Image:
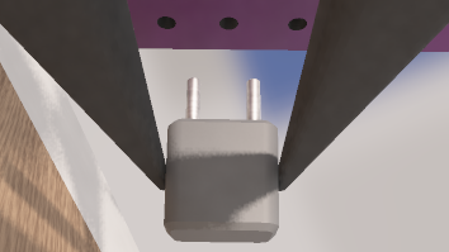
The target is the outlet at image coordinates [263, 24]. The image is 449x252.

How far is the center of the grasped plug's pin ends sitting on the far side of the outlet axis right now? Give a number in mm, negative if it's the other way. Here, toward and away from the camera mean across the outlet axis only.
22
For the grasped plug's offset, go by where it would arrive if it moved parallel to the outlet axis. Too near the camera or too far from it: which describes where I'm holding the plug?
Too far from it.
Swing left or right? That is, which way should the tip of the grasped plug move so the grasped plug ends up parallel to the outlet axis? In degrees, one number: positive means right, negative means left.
-1
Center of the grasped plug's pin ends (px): (223, 80)
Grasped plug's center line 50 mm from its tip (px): (221, 232)
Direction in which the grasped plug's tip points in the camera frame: [0.01, -0.98, 0.21]
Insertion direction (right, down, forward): [0.00, -0.98, 0.21]
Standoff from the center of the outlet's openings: 4 mm
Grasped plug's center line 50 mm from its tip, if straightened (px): (223, 232)
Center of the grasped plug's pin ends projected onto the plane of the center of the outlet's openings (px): (223, 69)
